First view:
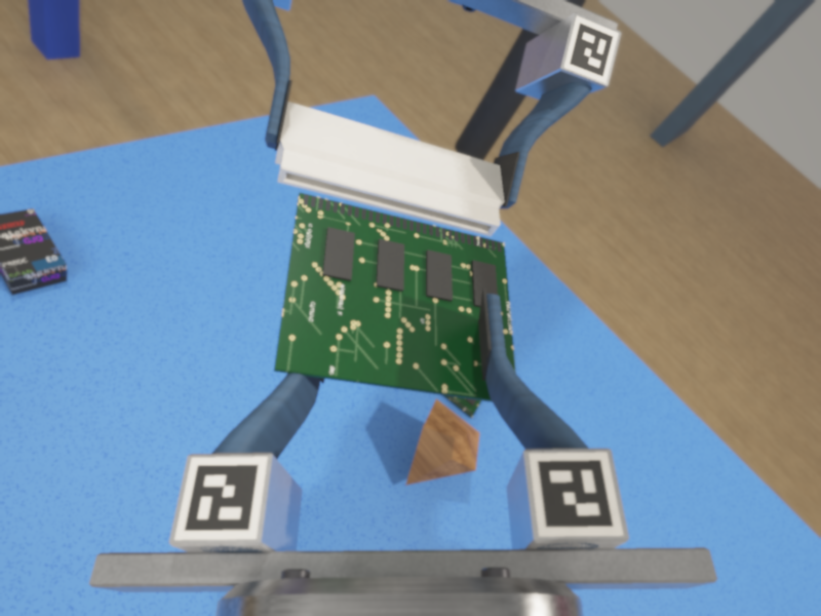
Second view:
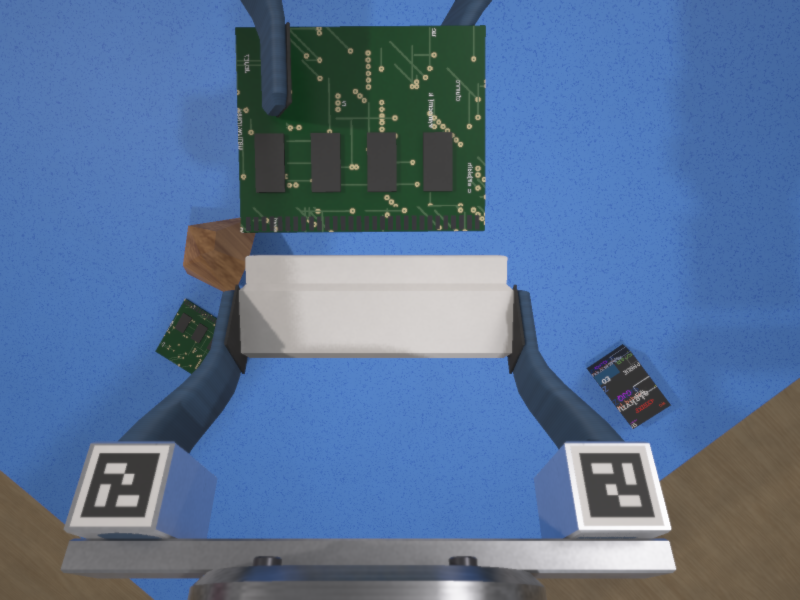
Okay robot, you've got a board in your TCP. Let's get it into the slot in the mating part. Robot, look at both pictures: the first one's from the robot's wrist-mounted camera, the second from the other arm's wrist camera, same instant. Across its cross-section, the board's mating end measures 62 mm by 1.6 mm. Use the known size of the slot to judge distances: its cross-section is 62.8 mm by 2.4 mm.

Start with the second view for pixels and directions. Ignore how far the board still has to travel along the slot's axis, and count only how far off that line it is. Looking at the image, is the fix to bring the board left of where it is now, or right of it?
The fix is to bring it right.
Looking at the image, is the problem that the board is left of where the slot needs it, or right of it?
It's left of it.
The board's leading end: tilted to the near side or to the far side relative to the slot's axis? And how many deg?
Near side, 3 degrees
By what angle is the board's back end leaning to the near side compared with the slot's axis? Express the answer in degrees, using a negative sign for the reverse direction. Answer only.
-3
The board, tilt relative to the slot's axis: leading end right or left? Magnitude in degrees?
0 degrees
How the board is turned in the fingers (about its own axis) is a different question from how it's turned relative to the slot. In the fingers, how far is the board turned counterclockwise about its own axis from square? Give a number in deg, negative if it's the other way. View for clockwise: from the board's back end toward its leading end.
-23
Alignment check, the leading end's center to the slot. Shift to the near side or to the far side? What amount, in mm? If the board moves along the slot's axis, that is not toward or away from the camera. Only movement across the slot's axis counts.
Far side, 2 mm
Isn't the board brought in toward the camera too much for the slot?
Yes
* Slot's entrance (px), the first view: (394, 205)
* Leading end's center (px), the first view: (407, 220)
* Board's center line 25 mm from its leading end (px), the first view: (406, 296)
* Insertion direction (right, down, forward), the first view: [0.00, -0.85, 0.53]
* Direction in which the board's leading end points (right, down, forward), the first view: [0.01, -0.88, 0.48]
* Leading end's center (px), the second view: (363, 232)
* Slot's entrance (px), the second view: (376, 255)
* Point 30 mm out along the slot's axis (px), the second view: (376, 136)
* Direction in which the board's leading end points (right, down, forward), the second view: [0.01, 1.00, 0.07]
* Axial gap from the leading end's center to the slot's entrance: 6 mm
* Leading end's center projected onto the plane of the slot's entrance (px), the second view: (363, 255)
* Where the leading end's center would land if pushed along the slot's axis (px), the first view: (407, 204)
